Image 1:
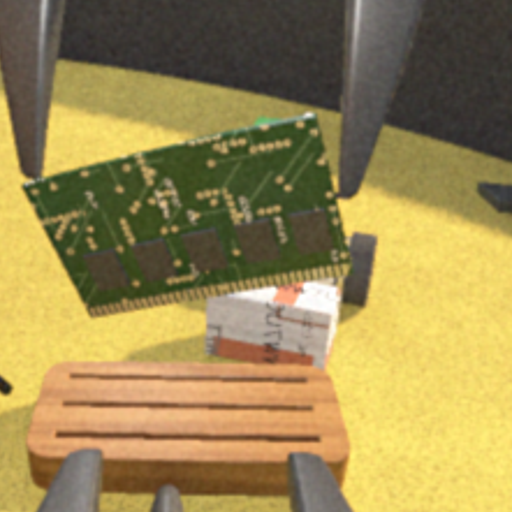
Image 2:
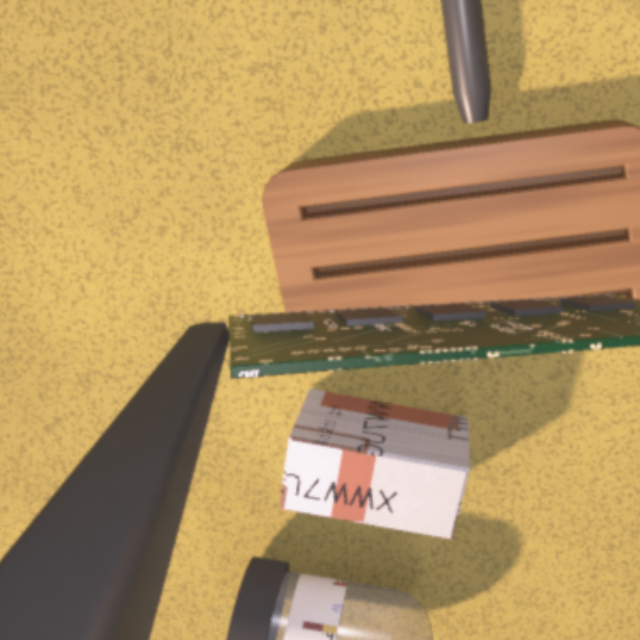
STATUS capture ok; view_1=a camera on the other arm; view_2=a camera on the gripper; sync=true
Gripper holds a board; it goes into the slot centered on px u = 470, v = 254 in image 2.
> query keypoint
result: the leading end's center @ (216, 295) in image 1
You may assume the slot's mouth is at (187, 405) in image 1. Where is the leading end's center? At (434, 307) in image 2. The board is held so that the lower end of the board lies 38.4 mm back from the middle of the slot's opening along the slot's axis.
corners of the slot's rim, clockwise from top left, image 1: (63, 400), (310, 405), (312, 410), (62, 405)
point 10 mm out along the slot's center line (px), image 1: (188, 378)
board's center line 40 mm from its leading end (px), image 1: (169, 173)
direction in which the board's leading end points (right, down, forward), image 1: [0.32, 0.65, 0.68]
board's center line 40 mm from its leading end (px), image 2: (510, 340)
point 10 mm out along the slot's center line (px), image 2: (470, 266)
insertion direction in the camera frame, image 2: [0.00, -0.31, 0.95]
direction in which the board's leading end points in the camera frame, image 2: [-0.30, -0.08, 0.95]
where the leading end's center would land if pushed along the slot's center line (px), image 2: (440, 252)
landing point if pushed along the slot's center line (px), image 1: (211, 408)
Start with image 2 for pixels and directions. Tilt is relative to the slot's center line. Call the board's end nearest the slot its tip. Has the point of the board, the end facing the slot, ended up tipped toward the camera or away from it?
Away from it
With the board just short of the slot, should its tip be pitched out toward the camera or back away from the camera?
Out toward the camera
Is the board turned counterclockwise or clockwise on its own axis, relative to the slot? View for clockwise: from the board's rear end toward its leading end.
clockwise
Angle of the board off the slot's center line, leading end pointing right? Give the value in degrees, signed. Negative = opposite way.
-17
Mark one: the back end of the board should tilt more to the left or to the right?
left
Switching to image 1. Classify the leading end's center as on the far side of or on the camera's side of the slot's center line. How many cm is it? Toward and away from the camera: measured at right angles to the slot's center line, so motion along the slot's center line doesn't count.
camera's side, 0.12 cm
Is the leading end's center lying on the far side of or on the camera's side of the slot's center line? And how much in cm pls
camera's side, 0.12 cm
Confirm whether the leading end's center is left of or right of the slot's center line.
right
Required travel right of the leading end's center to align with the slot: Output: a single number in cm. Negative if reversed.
-0.72
